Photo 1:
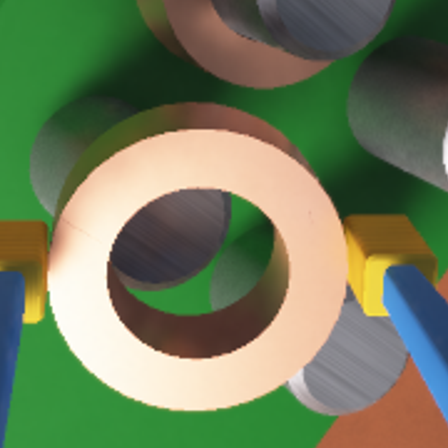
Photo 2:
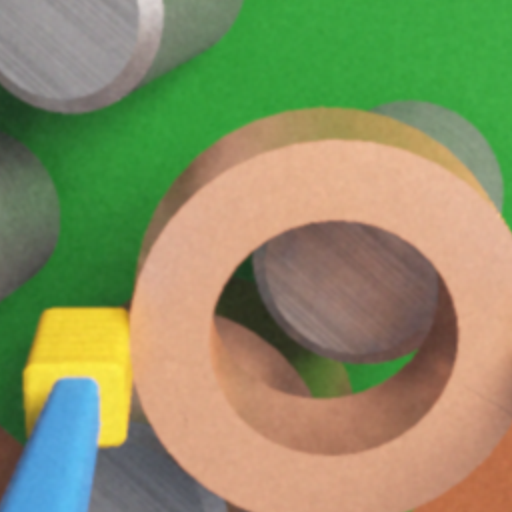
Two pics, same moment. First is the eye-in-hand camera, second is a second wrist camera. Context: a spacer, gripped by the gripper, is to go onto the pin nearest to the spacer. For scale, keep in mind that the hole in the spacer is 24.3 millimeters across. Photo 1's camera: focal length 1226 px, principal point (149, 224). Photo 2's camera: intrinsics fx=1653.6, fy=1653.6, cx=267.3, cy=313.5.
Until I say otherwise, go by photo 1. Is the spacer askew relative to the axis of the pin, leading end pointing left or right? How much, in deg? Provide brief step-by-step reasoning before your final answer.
Leading end at (190, 237)
10 mm back along its center line: (195, 261)
If it were straight, that would be at (217, 259)
The difference has a component of 20.7 px left
At about 6.88 px/mm, that's 20.7 / 6.88 = 3.0 mm
Its back end leans asin(3.0 / 10) = 17° that way, so its leading end points right
So: 17° right
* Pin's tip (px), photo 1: (163, 221)
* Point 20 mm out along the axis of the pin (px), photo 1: (214, 264)
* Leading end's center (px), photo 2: (323, 292)
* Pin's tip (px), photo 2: (351, 269)
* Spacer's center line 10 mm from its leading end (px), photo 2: (330, 323)
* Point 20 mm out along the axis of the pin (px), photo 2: (306, 327)
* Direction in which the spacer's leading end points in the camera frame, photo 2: [-0.03, -0.32, 0.95]
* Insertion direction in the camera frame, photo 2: [0.27, -0.31, 0.91]
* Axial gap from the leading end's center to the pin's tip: 8.4 mm
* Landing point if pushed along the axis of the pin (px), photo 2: (342, 269)
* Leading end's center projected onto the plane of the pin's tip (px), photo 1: (170, 219)
